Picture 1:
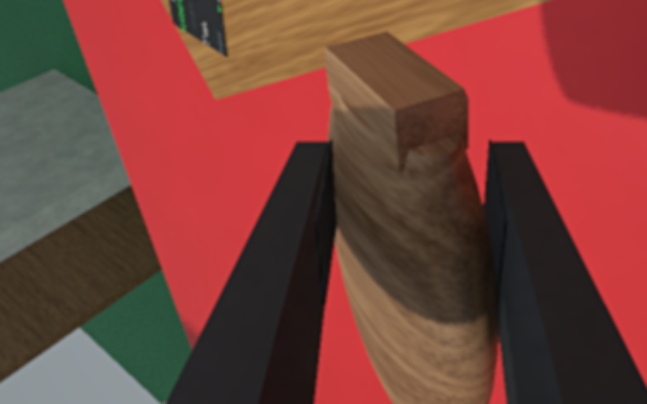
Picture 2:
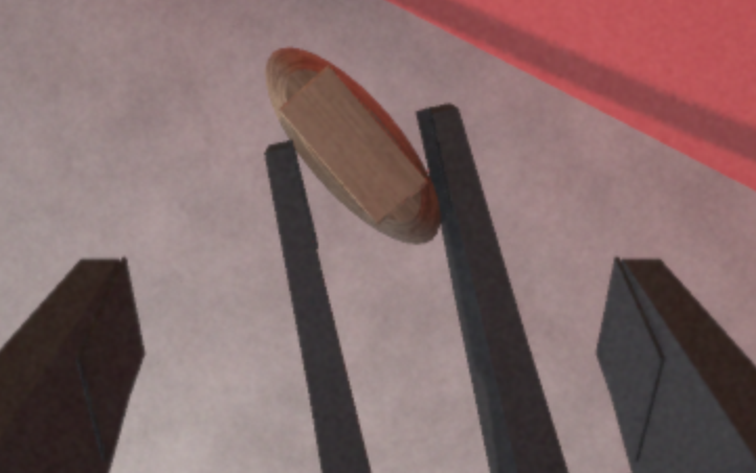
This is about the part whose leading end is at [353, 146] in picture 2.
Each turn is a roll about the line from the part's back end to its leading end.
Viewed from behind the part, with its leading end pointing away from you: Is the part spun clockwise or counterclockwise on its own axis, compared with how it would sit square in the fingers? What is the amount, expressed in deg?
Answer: 28° clockwise
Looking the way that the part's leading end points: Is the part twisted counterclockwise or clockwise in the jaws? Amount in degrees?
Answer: 28° clockwise
